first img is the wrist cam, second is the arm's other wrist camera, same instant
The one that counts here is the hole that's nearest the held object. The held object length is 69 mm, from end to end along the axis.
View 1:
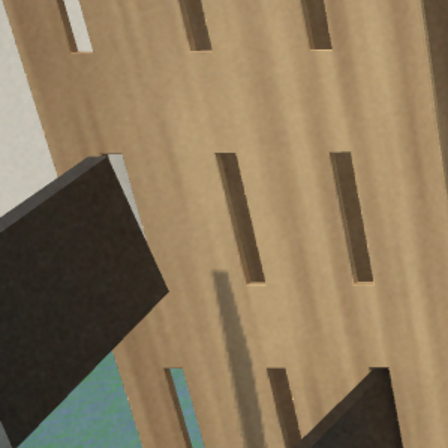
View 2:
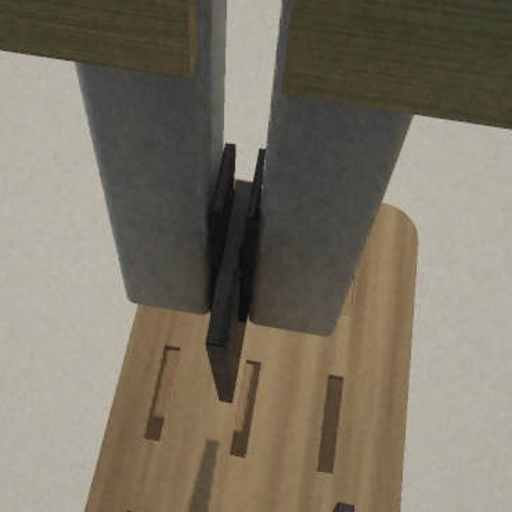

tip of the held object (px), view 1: [131, 226]
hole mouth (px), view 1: [240, 221]
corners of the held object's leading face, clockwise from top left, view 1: [89, 155], [108, 155], [169, 291], [152, 291]
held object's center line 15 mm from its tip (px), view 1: [71, 278]
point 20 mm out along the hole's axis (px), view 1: [172, 250]
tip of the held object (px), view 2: [235, 349]
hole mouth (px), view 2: [245, 407]
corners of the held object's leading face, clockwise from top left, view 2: [237, 297], [250, 300], [232, 403], [219, 401]
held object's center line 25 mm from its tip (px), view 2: [234, 326]
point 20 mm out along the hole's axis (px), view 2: [250, 374]
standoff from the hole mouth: 22 mm
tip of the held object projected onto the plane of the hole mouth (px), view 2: [231, 387]
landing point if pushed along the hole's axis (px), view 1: [212, 197]
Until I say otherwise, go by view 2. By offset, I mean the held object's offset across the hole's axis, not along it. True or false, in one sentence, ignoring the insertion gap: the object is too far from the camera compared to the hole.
True, it is too far from the camera.
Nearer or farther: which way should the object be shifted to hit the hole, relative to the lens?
Nearer
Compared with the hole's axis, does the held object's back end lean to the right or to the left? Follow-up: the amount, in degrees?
left, 1 degree
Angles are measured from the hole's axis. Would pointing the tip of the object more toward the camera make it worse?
No
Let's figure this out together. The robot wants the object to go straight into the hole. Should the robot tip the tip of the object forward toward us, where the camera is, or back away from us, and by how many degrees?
Forward toward us, 14 degrees.
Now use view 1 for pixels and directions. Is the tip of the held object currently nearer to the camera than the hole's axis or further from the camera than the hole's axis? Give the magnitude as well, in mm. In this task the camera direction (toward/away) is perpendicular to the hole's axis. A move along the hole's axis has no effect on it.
further, 2 mm
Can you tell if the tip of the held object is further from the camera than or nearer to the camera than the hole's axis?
further
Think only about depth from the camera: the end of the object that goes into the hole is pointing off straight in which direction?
Toward the camera
